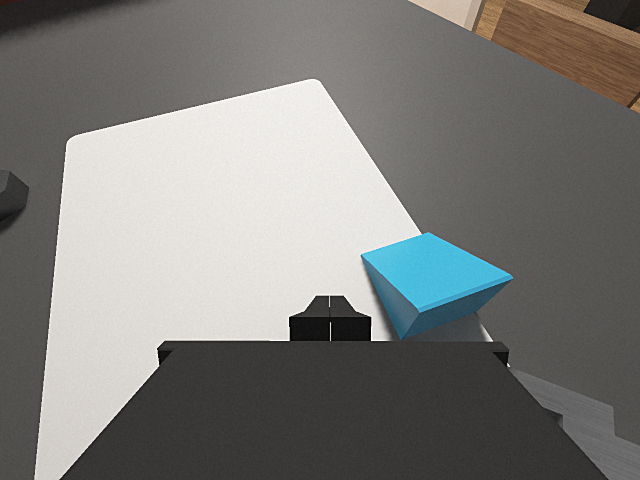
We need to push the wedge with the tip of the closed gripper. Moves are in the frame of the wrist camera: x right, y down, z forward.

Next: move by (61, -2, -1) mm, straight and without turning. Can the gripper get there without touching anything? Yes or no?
No
